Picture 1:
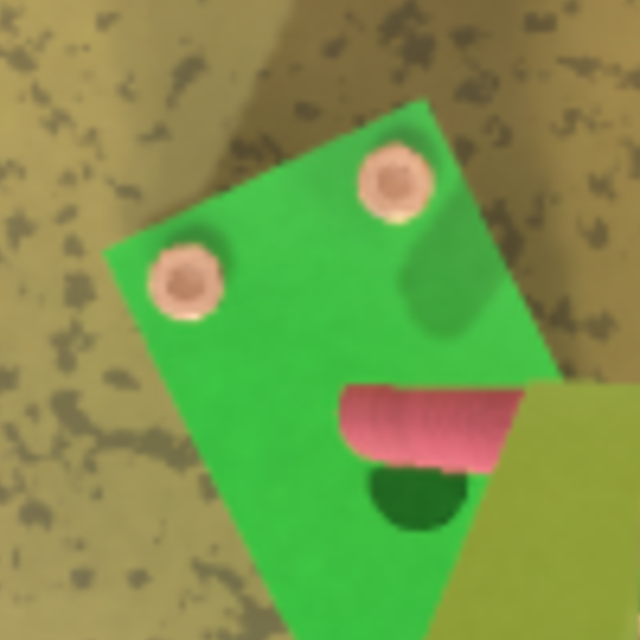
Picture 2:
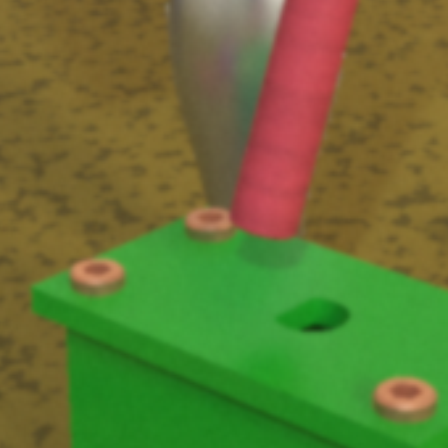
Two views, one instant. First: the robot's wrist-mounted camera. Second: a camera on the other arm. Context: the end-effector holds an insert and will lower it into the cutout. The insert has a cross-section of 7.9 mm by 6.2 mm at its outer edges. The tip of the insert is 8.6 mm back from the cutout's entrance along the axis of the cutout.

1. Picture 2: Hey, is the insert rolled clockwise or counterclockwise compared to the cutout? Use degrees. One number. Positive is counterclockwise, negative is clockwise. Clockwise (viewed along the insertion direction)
-28

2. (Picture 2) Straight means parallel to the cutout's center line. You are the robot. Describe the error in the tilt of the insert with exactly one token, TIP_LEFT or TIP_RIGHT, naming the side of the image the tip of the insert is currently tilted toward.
TIP_LEFT

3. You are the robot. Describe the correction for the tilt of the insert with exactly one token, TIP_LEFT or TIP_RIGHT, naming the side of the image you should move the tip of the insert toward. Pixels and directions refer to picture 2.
TIP_RIGHT

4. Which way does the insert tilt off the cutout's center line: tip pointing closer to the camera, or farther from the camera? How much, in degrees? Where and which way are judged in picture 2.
8 deg closer

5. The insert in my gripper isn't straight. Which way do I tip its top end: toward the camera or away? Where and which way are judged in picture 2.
Toward the camera.

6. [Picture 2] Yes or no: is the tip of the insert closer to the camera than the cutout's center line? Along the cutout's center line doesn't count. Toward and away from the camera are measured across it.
No

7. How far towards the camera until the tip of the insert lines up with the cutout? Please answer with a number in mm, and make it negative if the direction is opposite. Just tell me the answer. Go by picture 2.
4.3
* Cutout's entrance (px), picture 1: (418, 481)
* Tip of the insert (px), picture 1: (382, 413)
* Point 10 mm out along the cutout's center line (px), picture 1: (425, 491)
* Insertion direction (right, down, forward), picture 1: [-0.20, 0.15, 0.97]
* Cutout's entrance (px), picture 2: (311, 314)
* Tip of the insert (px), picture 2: (261, 228)
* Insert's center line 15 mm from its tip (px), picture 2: (294, 101)
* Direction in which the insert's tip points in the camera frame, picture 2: [-0.22, 0.93, 0.28]
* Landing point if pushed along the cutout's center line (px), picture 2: (261, 297)
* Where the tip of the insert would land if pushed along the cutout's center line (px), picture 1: (378, 408)
